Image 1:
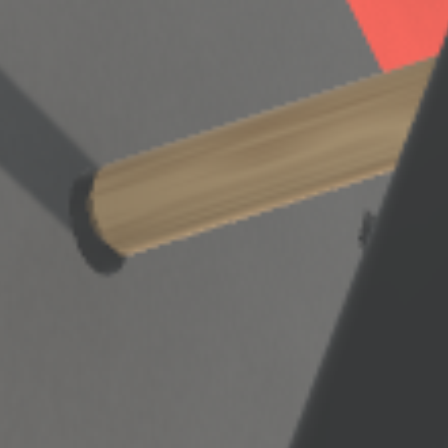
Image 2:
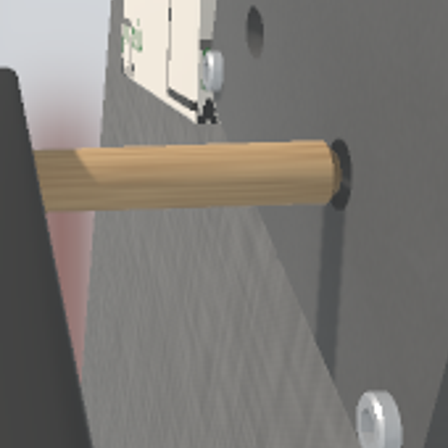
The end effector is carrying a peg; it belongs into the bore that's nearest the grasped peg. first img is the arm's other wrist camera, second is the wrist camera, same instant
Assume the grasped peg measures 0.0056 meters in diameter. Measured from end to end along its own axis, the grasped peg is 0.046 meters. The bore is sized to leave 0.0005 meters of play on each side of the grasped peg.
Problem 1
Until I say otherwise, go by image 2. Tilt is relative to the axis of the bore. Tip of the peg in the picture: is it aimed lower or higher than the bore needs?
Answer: higher
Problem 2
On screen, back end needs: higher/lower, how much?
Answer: Higher, 2°
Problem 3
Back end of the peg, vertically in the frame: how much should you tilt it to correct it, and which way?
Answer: 2°, up
